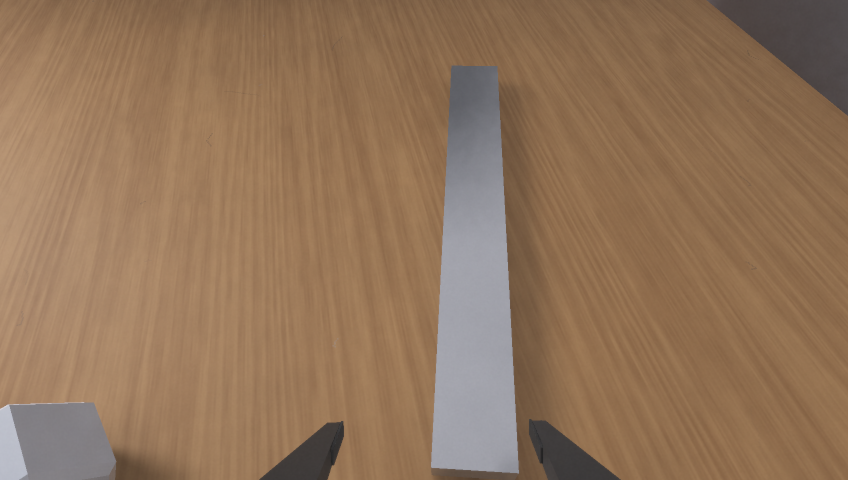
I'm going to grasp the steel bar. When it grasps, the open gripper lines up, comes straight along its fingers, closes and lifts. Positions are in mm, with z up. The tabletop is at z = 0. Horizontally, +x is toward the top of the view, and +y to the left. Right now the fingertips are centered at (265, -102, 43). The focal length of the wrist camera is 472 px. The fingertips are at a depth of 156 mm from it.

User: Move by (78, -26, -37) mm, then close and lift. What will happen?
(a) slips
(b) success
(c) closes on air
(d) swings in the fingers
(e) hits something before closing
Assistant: d

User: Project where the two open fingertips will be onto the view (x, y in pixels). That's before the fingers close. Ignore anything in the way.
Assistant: (425, 285) and (549, 283)
